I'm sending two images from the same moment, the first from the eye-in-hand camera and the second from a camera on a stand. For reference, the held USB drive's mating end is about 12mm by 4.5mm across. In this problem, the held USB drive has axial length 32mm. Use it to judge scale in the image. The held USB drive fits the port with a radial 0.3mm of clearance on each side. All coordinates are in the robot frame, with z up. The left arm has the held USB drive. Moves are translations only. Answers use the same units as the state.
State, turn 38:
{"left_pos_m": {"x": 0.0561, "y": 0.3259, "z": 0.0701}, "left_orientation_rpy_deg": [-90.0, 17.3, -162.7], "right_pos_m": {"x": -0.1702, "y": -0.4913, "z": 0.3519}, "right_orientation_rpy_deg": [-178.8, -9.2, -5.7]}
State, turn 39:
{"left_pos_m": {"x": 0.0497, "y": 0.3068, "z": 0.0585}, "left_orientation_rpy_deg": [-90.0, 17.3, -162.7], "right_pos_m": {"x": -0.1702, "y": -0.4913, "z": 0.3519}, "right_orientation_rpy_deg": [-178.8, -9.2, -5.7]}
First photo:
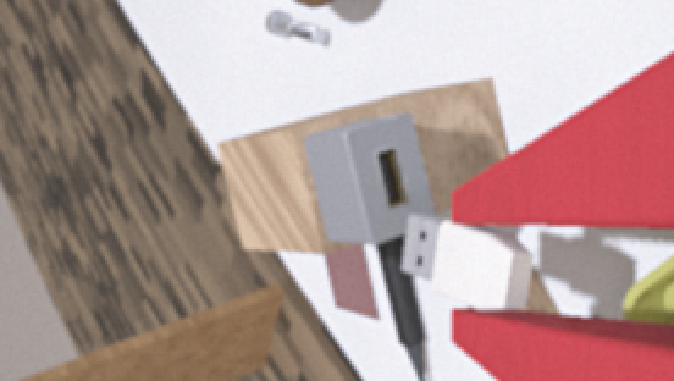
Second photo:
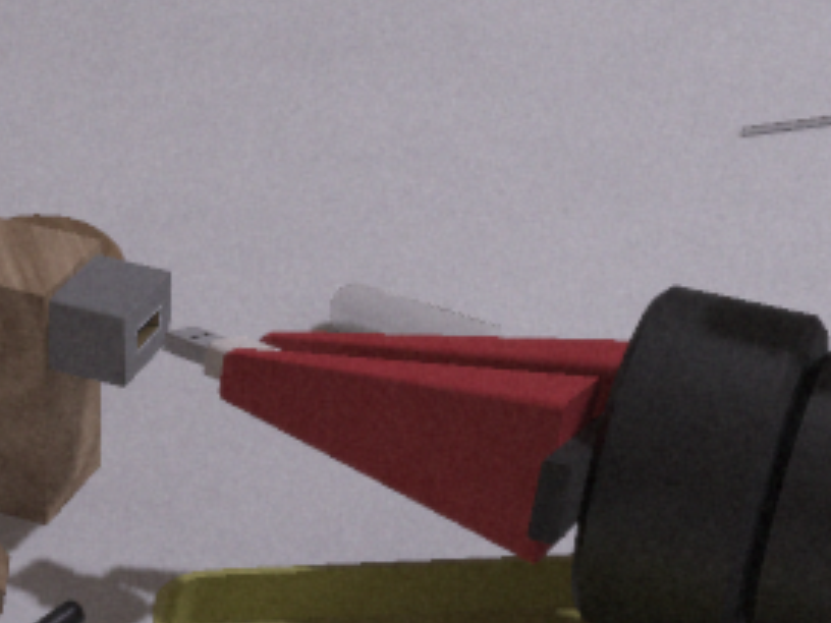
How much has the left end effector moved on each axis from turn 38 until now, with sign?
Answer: {"x": -0.0064, "y": -0.0191, "z": -0.0116}

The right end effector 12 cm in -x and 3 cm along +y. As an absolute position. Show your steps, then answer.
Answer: Now at {"x": -0.1702, "y": -0.4913, "z": 0.3519}
Move by {"x": -0.1200, "y": 0.0300, "z": 0.0000}
x: -0.1702 - 0.1200 = -0.2902
y: -0.4913 + 0.0300 = -0.4613
z: 0.3519 + 0.0000 = 0.3519
Answer: {"x": -0.2902, "y": -0.4613, "z": 0.3519}
